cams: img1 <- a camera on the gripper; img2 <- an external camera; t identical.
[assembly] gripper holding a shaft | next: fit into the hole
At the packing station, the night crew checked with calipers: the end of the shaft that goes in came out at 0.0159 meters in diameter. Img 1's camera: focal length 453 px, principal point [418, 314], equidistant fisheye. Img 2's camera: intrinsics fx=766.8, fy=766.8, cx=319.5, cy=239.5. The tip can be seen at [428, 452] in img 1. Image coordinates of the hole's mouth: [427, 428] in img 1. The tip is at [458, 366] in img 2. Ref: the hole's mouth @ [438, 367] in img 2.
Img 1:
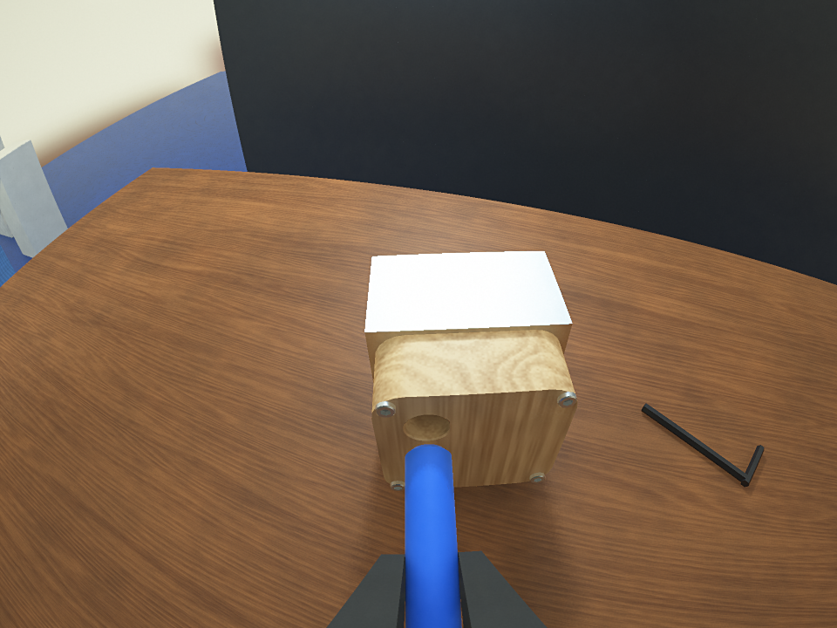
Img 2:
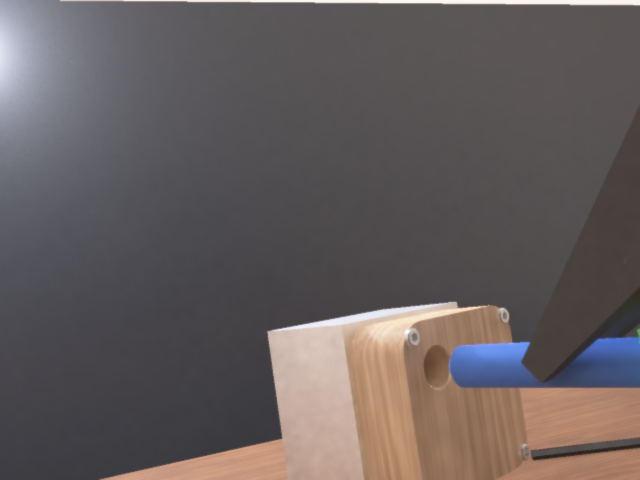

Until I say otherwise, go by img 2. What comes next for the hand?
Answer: It's lined up and straight, so guide it straight in.
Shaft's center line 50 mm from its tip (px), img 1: [432, 596]
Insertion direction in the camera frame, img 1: [-0.02, -0.68, 0.73]
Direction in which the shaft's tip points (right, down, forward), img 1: [-0.02, -0.68, 0.73]
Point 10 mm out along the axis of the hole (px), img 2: [458, 366]
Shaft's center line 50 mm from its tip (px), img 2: [579, 363]
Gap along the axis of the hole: 10.1 mm
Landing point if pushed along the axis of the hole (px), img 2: [437, 367]
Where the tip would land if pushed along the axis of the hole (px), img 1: [427, 428]
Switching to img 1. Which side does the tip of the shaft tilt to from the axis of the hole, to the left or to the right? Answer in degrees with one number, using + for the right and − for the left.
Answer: 0
